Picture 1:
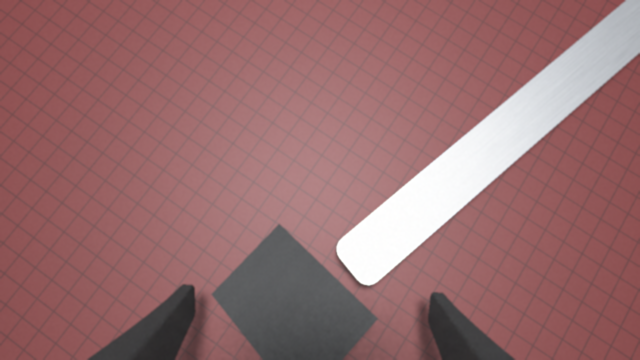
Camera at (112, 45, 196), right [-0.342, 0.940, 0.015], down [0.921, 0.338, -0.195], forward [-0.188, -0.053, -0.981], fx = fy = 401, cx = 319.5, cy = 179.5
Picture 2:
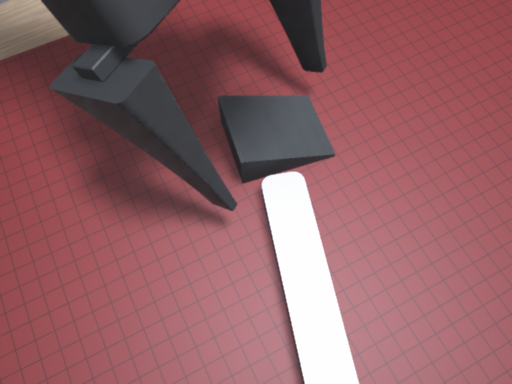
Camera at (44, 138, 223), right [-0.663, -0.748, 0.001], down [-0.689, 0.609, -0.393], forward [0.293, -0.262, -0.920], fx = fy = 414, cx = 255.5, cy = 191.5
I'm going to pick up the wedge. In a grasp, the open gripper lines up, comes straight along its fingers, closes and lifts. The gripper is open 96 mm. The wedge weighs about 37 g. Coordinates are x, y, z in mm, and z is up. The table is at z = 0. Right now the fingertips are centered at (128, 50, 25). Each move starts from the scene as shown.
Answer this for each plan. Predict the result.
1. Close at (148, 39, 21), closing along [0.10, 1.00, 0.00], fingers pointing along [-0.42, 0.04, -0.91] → It slips out of the fingers as they lift.
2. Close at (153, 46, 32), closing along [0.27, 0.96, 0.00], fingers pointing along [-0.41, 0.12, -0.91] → The fingers miss it, and close on air.
